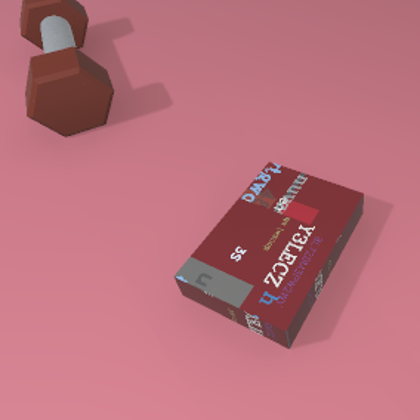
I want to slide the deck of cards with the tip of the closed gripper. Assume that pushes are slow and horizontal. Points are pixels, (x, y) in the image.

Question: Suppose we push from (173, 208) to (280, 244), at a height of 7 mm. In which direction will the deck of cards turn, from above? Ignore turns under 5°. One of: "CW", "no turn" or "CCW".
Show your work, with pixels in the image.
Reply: In the image, it goes mostly right.
The center of mass is at (277, 241).
The push's line passes through the center of mass.
Pushing right, through the center of mass, slides it with almost no turn.
Answer: no turn
